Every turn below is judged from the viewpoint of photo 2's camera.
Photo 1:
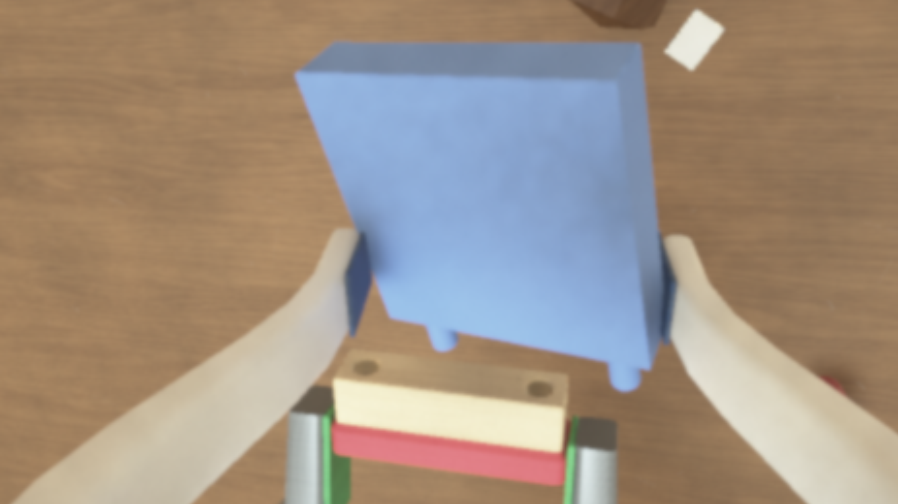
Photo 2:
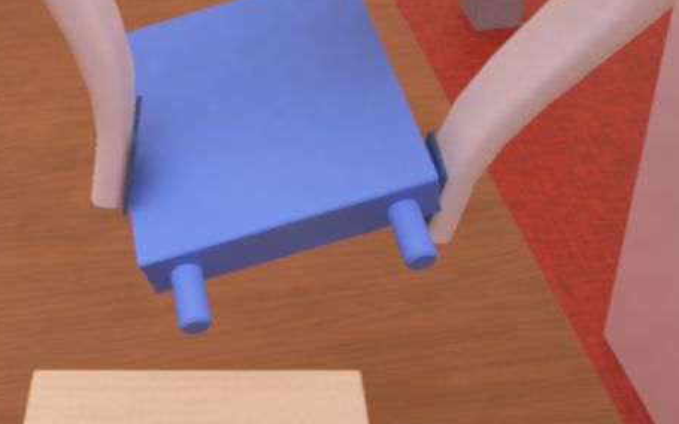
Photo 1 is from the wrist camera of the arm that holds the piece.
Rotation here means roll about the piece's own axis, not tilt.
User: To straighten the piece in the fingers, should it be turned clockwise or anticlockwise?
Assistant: Clockwise
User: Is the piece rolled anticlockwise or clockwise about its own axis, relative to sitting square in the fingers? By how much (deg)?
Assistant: Anticlockwise, 23°
